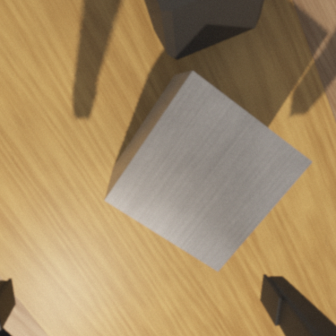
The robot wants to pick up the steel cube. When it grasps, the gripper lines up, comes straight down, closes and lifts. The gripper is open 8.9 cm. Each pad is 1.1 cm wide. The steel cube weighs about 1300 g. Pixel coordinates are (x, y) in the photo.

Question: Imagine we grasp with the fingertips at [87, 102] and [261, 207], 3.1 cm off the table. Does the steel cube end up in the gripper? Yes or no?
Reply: Yes
